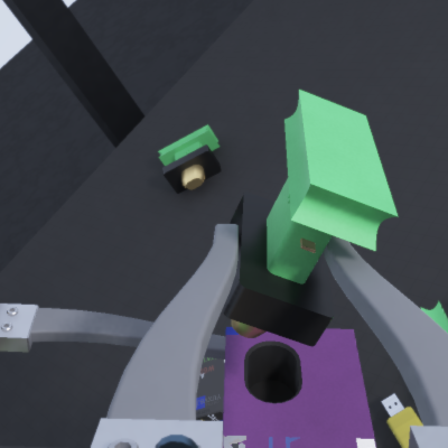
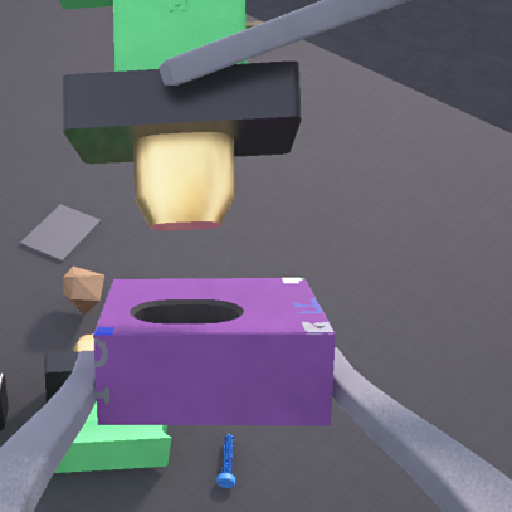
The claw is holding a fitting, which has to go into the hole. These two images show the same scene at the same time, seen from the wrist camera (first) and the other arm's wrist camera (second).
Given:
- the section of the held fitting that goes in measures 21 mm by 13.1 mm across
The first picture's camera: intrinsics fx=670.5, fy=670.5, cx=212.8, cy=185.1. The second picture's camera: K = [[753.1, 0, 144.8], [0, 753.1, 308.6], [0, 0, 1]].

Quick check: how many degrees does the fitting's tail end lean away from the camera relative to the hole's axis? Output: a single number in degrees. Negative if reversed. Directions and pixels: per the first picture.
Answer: 2
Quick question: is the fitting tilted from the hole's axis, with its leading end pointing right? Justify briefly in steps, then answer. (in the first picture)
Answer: Leading end at x=245, y=320
50 mm back along its center line: x=318, y=187
If it were straight, that would be at x=248, y=177
The difference has a component of 71.1 px right
At about 3.84 px/mm, that's 71.1 / 3.84 = 18.5 mm
Its tail end leans asin(18.5 / 50) = 22° that way, so its leading end points left
So: no
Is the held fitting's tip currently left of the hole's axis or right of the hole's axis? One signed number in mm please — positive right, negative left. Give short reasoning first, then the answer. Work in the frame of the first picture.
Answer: Leading end at x=245, y=320, hole at x=272, y=370
Gap along the axis ≈ 21.3 mm
Pushed straight in, it lands at x=245, y=370
Its miss has a component of 27.8 px left
Scale that way ≈ 3.17 px/mm
Offset = 27.8 / 3.17 = 8.8 mm
So: -8.8
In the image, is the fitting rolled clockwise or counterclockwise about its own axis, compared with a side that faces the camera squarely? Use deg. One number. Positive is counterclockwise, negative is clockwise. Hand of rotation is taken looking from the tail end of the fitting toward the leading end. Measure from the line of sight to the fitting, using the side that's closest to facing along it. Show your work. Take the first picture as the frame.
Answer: Across its leading end, its midline runs from x=231, y=315 to x=260, y=324
Square to the camera, that would run from x=232, y=312 to x=259, y=327
So it's rolled about 17° counterclockwise
So: 17
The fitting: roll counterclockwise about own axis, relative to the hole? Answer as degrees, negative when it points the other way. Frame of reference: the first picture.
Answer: -2
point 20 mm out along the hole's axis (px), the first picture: x=275, y=323
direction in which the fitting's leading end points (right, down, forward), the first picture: [-0.36, 0.80, 0.49]
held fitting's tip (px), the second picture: x=185, y=226
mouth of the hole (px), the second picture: x=186, y=310
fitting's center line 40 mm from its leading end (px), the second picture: x=180, y=39
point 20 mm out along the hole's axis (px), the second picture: x=185, y=223
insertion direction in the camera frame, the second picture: [0.02, 0.95, 0.30]
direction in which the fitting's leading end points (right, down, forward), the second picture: [0.02, 1.00, -0.07]
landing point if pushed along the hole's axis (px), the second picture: x=186, y=323
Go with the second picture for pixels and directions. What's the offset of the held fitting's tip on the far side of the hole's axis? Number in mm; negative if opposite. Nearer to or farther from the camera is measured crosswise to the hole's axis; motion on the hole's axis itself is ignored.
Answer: -8.8
